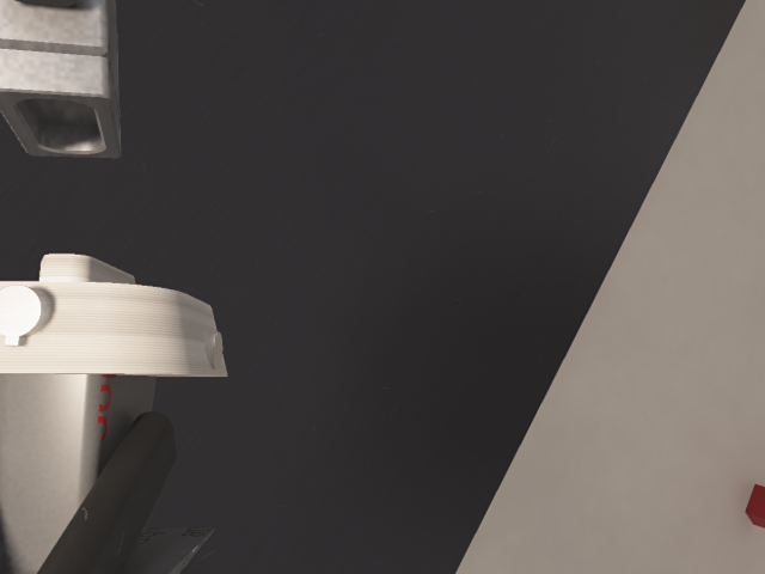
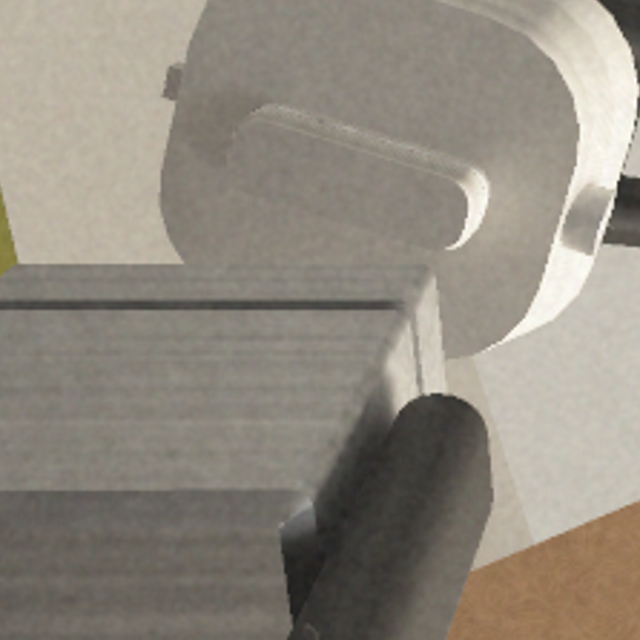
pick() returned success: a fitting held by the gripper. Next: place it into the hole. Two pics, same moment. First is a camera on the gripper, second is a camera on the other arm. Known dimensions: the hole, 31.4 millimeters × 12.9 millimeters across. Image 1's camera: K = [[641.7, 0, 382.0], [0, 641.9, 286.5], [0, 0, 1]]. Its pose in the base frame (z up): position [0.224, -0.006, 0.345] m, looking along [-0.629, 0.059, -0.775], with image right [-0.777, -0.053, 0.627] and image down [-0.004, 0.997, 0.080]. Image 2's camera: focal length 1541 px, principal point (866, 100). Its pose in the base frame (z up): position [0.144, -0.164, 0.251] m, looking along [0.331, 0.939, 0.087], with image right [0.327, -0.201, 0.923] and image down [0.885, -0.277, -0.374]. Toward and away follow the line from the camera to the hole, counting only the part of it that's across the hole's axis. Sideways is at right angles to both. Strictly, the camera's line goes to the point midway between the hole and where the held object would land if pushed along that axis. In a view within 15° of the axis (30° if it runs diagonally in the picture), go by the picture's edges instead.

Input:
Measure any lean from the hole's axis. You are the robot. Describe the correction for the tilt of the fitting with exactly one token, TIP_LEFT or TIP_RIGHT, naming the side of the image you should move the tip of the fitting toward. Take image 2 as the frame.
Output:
TIP_RIGHT

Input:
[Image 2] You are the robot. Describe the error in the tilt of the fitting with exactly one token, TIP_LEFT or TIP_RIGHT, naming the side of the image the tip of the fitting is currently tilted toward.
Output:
TIP_LEFT

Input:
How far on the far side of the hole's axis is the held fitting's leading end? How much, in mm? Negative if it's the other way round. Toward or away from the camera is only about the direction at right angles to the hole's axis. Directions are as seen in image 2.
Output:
-5

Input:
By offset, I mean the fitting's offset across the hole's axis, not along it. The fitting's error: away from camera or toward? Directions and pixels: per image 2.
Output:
Toward the camera.

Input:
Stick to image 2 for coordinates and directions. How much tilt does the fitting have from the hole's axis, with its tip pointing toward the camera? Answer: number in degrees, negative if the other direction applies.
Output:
+2.6

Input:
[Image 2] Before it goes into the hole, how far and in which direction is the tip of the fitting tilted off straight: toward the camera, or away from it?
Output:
2.6° toward the camera

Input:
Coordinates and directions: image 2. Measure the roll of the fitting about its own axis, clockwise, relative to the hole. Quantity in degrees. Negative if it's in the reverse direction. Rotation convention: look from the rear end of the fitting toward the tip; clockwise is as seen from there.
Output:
-17.7

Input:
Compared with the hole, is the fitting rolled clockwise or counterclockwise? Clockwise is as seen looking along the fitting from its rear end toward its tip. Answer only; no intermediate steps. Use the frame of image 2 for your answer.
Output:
counterclockwise
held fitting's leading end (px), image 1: (93, 267)
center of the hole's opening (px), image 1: (64, 129)
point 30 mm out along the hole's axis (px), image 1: (67, 276)
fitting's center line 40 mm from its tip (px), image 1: (78, 476)
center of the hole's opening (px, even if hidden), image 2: (236, 357)
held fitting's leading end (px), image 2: (348, 186)
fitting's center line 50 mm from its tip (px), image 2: (469, 73)
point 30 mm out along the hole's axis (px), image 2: (334, 221)
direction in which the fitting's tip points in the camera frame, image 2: [-0.01, 0.26, -0.96]
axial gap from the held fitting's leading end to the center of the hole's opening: 29 mm
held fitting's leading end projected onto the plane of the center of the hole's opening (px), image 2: (256, 311)
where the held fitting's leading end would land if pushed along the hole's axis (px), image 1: (89, 126)

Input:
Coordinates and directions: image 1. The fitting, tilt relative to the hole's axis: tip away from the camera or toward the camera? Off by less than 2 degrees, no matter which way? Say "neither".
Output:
neither

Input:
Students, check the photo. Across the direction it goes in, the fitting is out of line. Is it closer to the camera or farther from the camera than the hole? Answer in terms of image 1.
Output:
Closer

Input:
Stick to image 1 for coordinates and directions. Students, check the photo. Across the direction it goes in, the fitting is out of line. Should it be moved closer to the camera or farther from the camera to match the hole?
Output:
Farther
